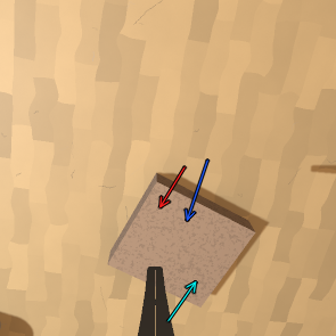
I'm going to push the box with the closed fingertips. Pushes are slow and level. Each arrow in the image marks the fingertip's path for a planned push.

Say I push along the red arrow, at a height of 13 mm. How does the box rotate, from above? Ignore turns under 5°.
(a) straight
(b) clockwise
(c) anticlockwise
c
